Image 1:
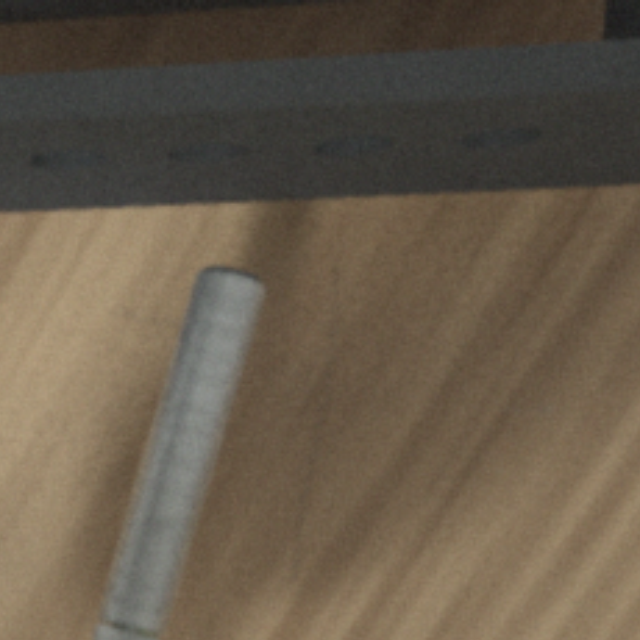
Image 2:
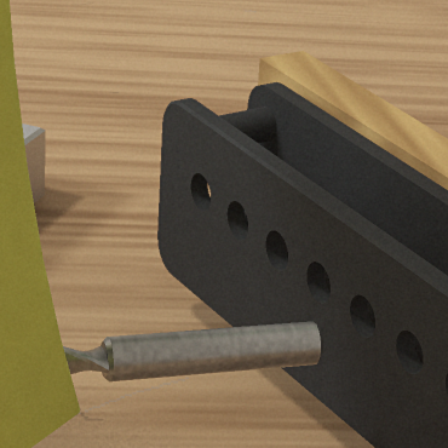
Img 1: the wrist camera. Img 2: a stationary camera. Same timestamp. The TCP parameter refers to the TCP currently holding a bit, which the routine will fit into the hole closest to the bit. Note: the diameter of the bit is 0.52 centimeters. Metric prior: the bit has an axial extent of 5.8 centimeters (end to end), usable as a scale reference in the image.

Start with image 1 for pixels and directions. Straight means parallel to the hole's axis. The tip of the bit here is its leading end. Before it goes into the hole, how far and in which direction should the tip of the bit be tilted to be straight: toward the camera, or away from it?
4° toward the camera

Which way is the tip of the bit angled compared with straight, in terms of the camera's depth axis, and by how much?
Away from the camera, 4°

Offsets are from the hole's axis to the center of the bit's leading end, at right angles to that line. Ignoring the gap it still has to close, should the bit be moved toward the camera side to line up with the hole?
Yes

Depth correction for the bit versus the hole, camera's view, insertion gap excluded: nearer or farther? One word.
nearer

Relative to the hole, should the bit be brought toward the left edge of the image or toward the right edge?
It should be brought toward the left edge.

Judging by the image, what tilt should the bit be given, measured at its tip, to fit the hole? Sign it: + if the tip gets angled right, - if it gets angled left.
-15°

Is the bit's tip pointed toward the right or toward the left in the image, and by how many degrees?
Toward the right, 15°

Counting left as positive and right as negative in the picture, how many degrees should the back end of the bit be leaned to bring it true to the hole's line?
-15°
